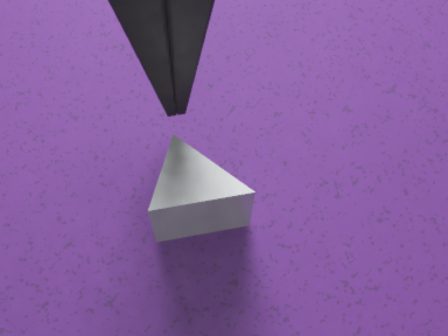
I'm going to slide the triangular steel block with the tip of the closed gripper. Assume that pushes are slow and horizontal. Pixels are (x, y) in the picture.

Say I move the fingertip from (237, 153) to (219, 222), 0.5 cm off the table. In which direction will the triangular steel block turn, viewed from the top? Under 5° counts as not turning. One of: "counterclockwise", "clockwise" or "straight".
clockwise
